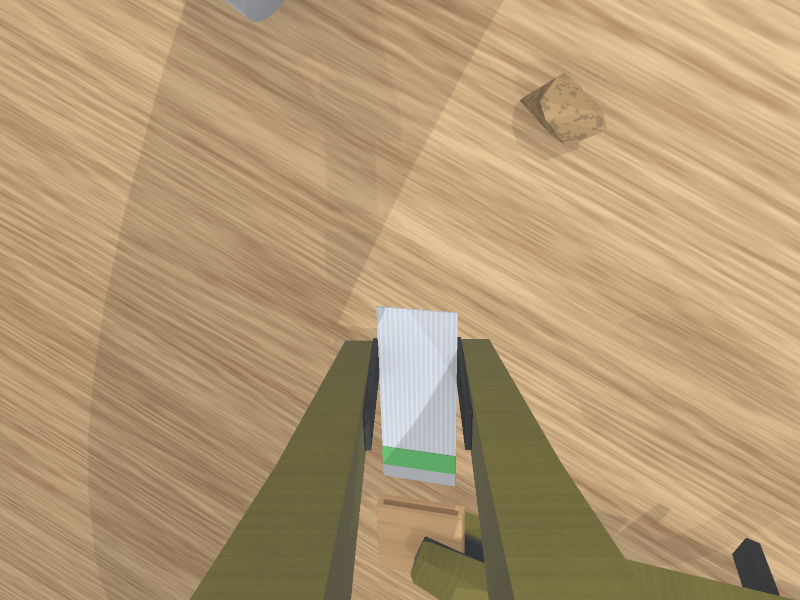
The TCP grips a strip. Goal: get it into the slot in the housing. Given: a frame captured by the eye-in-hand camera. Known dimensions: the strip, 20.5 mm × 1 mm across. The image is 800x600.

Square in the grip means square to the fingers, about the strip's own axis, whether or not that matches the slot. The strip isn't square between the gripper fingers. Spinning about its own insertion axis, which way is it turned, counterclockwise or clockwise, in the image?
clockwise
